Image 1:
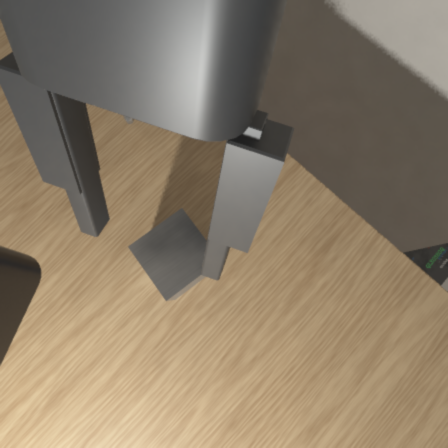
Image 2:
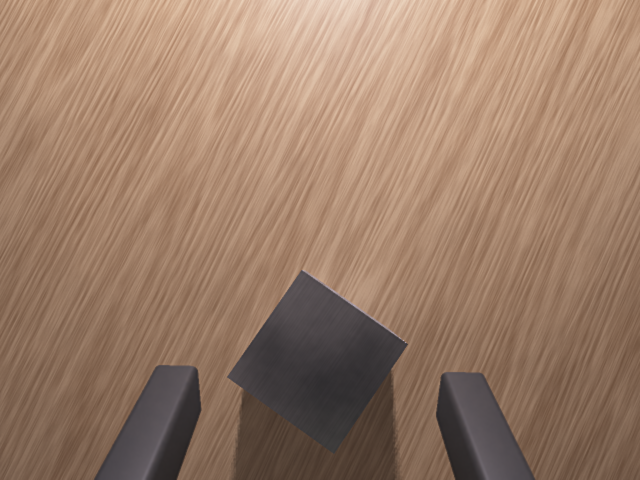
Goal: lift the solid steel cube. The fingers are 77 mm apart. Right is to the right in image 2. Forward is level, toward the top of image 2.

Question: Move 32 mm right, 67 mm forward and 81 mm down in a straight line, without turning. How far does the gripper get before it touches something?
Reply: All the way
